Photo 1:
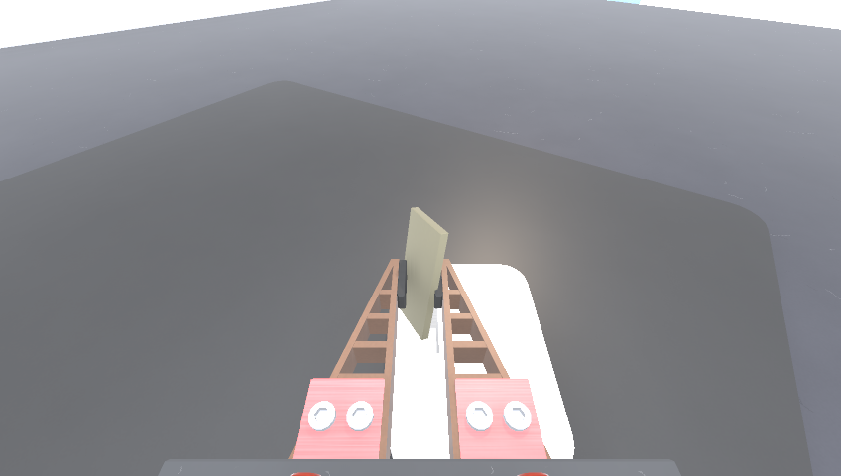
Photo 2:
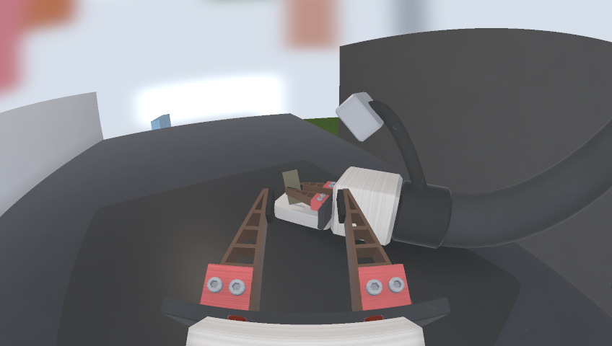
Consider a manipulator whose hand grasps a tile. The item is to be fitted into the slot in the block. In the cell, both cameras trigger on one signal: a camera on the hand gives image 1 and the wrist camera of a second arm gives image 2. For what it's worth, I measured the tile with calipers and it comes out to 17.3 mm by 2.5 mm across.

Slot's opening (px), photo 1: (432, 328)
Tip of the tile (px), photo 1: (412, 322)
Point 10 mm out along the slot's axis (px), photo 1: (433, 313)
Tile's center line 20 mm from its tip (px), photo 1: (419, 274)
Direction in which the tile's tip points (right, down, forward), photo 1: [-0.13, 0.87, 0.47]
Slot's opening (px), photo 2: (298, 205)
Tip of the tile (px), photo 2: (296, 203)
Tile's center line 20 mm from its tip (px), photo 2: (292, 187)
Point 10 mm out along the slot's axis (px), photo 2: (297, 198)
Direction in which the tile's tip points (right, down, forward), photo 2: [0.19, 0.97, 0.16]
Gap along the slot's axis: 7.1 mm
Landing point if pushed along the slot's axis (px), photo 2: (296, 208)
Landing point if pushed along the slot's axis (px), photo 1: (412, 332)
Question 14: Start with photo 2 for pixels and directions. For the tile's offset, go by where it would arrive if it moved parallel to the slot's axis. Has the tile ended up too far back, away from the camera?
No
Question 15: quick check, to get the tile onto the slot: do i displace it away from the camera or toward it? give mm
away from the camera, 7.2 mm
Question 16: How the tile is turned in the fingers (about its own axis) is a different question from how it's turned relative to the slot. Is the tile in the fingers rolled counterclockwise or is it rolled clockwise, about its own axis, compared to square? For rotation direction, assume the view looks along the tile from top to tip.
Counterclockwise
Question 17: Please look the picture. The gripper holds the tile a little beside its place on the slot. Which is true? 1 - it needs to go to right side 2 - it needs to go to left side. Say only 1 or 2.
1
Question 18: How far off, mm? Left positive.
1.9 mm
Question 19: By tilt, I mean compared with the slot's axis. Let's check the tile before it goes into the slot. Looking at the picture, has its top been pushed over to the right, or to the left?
Left
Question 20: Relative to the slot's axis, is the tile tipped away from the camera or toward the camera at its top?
Away
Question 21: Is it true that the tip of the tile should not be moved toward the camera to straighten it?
Yes
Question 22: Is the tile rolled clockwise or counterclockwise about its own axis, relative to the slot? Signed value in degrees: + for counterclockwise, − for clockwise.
28
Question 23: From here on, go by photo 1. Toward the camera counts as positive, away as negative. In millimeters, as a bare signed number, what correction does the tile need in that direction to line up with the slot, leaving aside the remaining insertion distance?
-1.8
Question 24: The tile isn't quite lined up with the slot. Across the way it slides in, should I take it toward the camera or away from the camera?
away
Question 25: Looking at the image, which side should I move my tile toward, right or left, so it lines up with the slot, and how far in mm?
Right, 7.2 mm
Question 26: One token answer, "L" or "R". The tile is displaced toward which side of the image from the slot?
L
